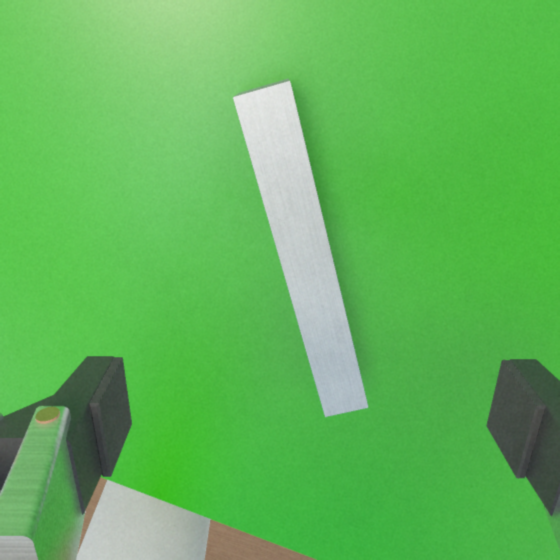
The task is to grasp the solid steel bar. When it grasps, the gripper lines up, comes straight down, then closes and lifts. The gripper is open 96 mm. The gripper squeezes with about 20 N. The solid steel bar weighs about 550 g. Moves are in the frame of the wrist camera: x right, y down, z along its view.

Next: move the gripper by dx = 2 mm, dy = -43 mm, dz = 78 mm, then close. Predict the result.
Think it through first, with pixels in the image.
Open fingertips: [190, 246] and [417, 248]
Their height above the table: 9 mm
Way in: clear.
The fingers overlap it by 16 mm from their tips.
Width at the pads: 26 mm
Once gripped, the pads press on it head-on.
Weight: about 550 g
Center of mass: [308, 262], 5 mm horizontally from the middle of where it's gripped
The pads can hold that.
Answer: It's held firmly, and lifts cleanly.

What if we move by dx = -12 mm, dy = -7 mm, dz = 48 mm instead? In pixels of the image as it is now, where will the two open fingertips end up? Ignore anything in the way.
[136, 341] and [401, 343]

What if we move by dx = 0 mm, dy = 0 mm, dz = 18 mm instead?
[147, 377] and [466, 379]

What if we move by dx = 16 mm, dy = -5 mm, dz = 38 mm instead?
[210, 350] and [490, 352]

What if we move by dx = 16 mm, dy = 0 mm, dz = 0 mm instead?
[188, 390] and [552, 393]
